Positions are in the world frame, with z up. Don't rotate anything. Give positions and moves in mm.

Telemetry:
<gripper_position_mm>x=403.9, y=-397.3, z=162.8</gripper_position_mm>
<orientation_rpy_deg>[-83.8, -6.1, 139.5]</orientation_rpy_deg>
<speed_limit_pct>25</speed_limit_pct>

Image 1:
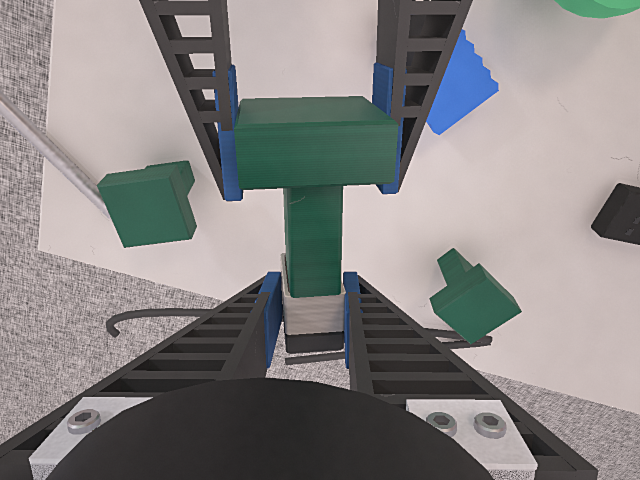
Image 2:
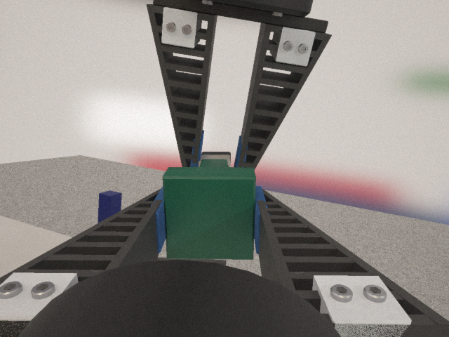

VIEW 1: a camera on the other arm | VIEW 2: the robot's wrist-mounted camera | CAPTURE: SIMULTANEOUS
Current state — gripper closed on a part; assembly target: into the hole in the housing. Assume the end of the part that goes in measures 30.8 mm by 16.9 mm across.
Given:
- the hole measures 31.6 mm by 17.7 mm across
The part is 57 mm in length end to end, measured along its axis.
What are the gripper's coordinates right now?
x=403.9, y=-397.3, z=162.8
